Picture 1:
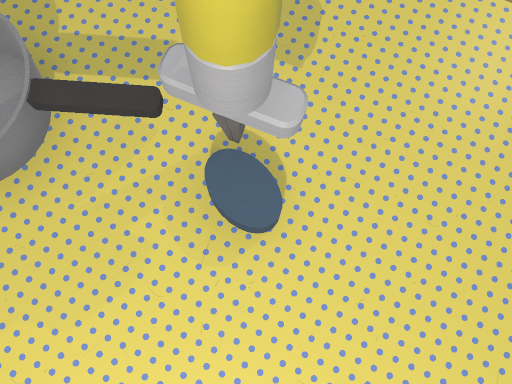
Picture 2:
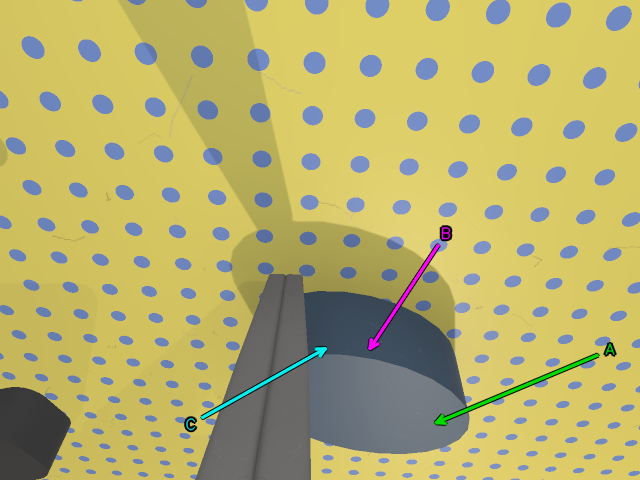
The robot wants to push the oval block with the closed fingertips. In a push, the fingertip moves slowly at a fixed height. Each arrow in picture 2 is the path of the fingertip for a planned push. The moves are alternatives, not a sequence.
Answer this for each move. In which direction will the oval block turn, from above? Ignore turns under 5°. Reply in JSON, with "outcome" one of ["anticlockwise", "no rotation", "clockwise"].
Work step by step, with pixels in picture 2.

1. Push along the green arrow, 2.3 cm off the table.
Center of mass: (362, 375)
Path: (597, 355) to (436, 422)
Looking along the push, its line passes 3.0 cm left of the center of mass.
Pushing on the left turns it clockwise.
Answer: {"outcome": "clockwise"}

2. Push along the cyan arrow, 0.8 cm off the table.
Center of mass: (362, 375)
Path: (202, 417) to (325, 348)
Looking along the push, its line passes 1.6 cm left of the center of mass.
Pushing on the left turns it clockwise.
Answer: {"outcome": "clockwise"}
